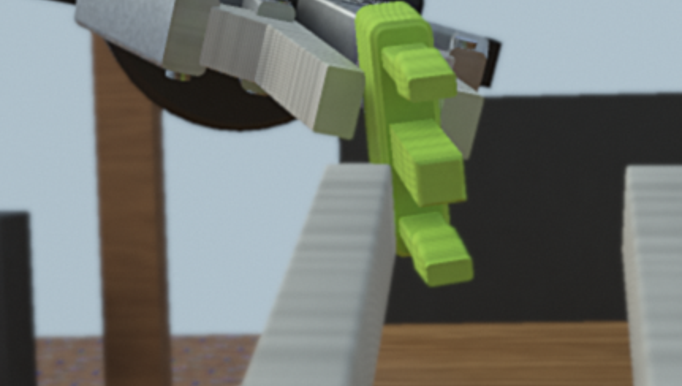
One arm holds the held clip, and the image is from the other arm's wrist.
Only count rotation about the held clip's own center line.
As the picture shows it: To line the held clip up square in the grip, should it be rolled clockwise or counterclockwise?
clockwise

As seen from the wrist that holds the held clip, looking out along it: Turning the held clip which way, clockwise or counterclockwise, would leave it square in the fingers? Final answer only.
counterclockwise

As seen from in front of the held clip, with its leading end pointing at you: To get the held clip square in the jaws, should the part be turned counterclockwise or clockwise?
clockwise
